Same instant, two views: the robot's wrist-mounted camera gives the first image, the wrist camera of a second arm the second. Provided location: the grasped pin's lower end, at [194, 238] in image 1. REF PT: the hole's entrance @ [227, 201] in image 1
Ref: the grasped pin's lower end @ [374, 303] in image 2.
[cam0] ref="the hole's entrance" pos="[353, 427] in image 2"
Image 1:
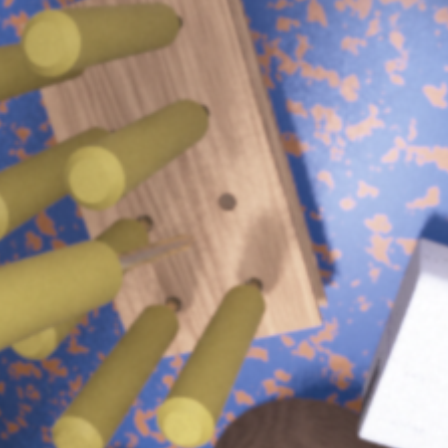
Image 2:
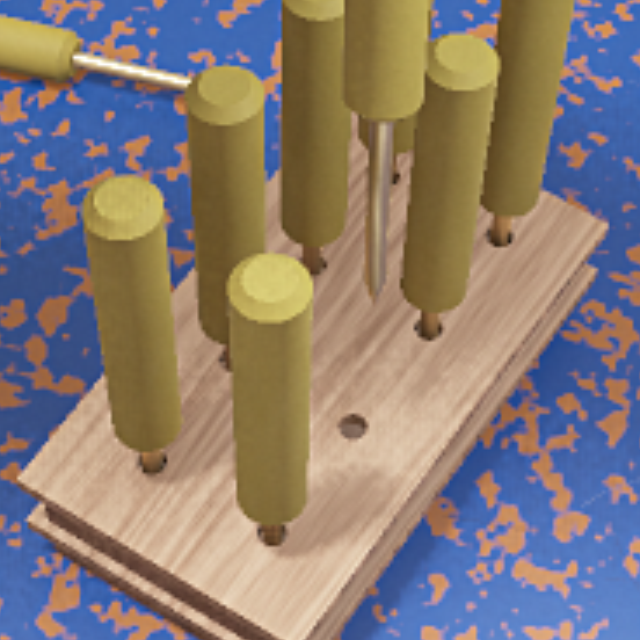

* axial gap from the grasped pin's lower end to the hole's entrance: 38.0 mm
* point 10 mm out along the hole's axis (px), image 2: [354, 397]
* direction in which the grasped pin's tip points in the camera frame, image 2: [-0.03, 0.60, 0.80]
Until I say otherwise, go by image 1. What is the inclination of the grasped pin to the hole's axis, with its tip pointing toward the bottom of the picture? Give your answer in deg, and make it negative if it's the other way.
9
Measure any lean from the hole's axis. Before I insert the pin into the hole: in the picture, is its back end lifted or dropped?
Lifted
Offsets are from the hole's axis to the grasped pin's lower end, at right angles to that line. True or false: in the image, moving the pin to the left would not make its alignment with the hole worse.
True
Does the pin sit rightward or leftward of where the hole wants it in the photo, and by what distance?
Rightward, 1.1 mm
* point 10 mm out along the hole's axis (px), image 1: [218, 212]
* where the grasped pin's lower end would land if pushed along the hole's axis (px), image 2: [365, 424]
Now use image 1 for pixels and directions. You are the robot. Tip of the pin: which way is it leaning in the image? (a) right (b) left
a
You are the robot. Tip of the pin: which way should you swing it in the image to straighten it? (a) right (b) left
b
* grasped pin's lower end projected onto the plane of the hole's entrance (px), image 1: [231, 195]
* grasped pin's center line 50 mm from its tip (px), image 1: [65, 283]
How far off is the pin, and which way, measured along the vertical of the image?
1.9 mm toward the top
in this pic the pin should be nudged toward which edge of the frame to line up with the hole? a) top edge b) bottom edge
b
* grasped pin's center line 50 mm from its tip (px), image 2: [385, 44]
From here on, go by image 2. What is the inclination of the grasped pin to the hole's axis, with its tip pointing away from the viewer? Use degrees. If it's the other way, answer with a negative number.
-14
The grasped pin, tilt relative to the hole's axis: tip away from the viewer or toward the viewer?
toward
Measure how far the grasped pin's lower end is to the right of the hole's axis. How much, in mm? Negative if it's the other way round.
2.1
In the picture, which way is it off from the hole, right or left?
right
